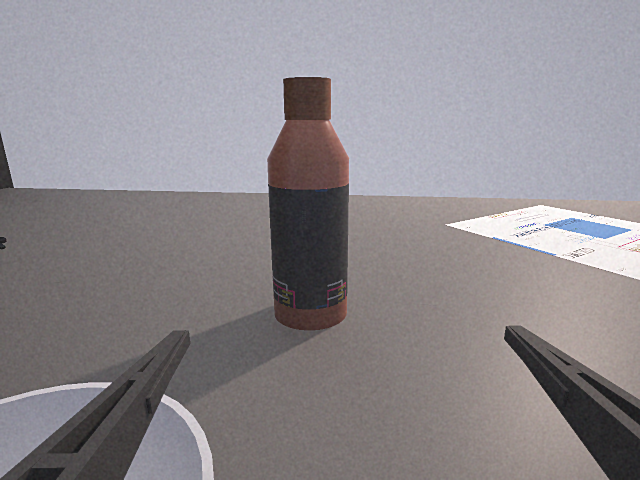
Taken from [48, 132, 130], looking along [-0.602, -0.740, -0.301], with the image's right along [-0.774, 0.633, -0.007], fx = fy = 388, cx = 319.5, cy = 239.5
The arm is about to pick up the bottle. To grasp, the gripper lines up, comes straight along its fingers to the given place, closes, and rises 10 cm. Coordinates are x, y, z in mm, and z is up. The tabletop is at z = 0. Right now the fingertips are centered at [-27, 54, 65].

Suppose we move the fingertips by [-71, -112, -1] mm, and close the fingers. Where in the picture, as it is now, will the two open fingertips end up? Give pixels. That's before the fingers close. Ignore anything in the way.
[230, 227] and [386, 225]

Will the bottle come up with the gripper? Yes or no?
Yes

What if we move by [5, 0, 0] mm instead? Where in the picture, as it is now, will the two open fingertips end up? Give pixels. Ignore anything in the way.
[175, 341] and [497, 337]

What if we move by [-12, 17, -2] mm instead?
[251, 352] and [575, 347]

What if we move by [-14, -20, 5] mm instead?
[204, 289] and [472, 286]

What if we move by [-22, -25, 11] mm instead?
[218, 266] and [474, 263]
